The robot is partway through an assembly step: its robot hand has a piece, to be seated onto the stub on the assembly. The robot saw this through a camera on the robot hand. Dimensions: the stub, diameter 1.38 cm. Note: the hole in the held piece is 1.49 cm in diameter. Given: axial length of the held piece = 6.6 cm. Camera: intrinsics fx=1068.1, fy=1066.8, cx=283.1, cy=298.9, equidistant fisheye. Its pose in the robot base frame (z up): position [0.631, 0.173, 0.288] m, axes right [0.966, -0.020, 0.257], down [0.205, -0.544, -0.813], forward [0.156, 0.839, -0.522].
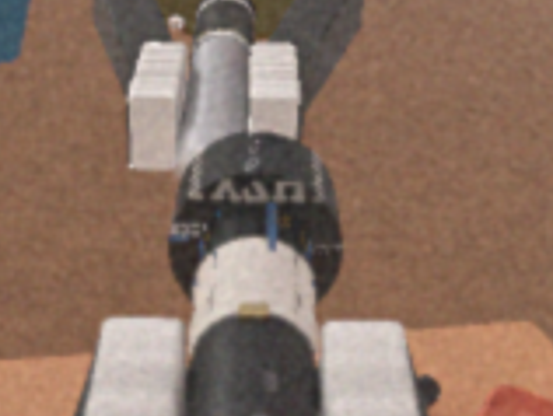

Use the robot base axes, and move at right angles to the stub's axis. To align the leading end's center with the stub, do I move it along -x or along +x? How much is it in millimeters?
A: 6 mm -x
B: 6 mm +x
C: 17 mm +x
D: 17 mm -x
A
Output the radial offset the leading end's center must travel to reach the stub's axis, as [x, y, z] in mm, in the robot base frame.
[-5.8, 0.2, -12.2]
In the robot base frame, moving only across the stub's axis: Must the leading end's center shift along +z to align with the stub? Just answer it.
No
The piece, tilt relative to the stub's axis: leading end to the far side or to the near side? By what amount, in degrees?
Far side, 3 degrees
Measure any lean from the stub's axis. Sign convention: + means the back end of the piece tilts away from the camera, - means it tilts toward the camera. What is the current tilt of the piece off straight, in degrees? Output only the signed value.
-3
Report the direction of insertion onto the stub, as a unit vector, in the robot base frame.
[0.00, 1.00, 0.02]
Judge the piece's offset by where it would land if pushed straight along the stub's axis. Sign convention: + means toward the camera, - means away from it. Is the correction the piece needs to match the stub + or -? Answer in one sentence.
The correction is -.
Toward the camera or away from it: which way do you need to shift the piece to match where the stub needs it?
Away
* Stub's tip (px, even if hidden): [209, 184]
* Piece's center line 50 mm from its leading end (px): [252, 398]
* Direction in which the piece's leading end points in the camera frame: [-0.01, -0.51, 0.86]
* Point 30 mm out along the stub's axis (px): [201, 275]
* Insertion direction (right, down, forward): [-0.02, -0.56, 0.83]
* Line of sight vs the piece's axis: 26 degrees
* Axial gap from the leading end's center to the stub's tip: 26 mm
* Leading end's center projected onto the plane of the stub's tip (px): [257, 132]
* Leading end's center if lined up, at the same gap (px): [202, 261]
